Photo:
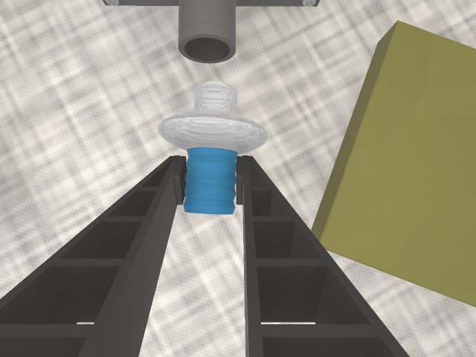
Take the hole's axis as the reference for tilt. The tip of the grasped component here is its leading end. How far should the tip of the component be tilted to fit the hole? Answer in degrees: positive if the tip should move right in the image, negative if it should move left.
-3°

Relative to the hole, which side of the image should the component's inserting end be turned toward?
Left

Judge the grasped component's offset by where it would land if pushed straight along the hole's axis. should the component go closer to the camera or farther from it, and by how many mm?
farther from the camera, 2.3 mm

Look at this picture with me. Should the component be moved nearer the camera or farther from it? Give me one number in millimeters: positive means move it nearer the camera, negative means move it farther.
-2.3 mm

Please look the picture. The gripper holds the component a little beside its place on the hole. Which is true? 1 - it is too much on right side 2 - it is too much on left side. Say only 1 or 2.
1

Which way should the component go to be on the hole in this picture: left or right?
left
